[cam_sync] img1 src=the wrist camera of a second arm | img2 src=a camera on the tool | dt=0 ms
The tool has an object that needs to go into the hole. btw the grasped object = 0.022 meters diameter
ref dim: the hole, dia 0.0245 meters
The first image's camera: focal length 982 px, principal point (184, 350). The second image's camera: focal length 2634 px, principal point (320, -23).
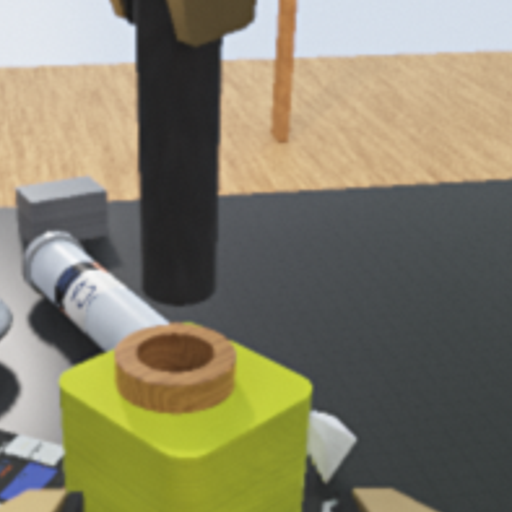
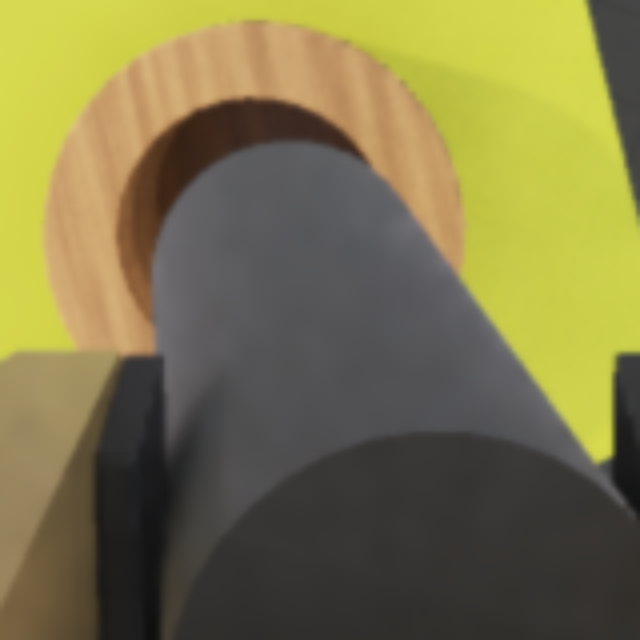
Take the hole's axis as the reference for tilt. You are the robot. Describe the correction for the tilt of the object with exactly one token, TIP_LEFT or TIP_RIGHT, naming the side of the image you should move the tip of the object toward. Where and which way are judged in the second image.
TIP_RIGHT

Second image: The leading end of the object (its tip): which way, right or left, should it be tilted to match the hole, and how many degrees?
Right, 5°

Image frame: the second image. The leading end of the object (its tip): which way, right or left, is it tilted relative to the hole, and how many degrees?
Left, 5°

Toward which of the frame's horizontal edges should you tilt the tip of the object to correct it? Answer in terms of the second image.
Toward the bottom edge

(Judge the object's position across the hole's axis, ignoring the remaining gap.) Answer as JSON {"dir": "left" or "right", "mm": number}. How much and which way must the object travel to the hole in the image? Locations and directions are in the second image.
{"dir": "left", "mm": 4.0}

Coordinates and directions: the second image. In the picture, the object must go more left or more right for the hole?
More left

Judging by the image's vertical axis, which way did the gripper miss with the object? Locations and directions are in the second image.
Down

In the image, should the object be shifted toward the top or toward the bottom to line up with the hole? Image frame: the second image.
Toward the top

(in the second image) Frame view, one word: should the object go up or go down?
up
